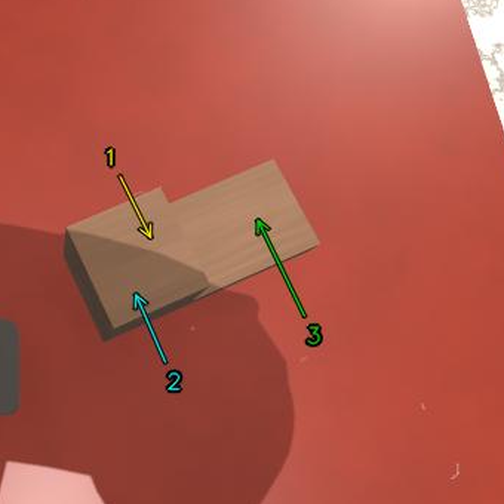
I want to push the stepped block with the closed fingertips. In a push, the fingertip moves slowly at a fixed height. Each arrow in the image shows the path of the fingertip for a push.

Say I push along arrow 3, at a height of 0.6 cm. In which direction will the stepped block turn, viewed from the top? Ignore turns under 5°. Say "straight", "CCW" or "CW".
CCW
